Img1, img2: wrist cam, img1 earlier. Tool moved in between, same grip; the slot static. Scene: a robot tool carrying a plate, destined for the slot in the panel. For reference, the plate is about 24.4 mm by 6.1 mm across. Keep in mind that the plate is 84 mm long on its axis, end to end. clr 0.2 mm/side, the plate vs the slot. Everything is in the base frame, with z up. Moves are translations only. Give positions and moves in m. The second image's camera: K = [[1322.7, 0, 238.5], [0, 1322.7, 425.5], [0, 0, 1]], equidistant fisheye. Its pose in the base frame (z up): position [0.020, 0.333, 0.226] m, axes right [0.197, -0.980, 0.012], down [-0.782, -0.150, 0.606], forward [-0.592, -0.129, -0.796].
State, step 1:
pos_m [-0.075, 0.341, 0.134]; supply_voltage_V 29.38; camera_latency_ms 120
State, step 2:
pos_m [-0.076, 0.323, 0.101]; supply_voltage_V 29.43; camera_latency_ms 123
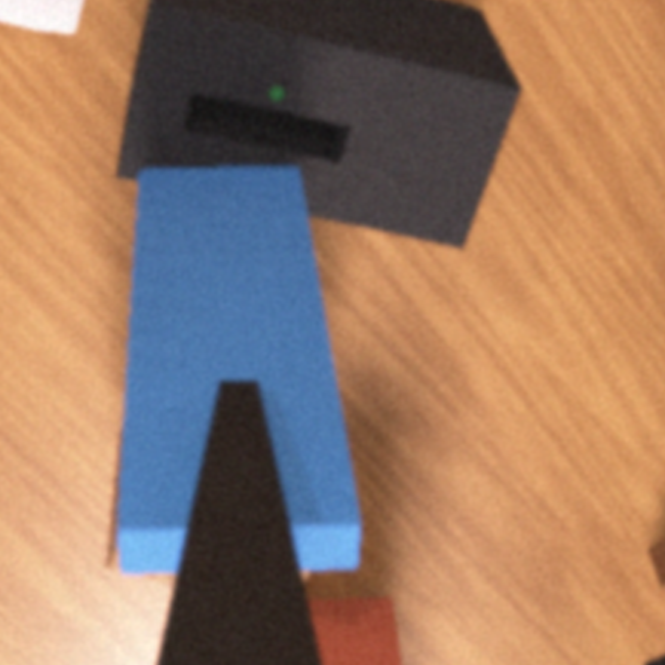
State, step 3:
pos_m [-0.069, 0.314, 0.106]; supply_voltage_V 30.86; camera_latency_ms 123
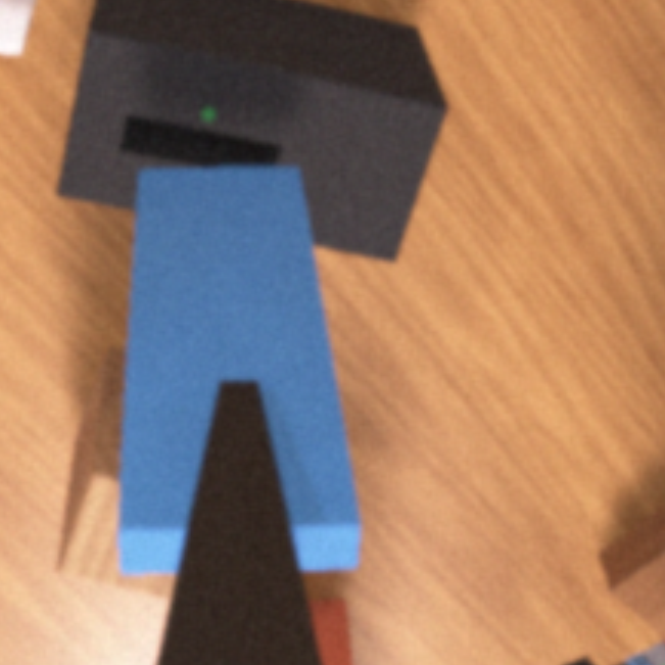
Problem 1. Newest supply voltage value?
30.86 V
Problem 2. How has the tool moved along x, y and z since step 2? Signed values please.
[0.007, -0.009, 0.005]
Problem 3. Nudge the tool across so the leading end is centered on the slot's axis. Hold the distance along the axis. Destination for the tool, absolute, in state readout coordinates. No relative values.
[-0.066, 0.318, 0.106]
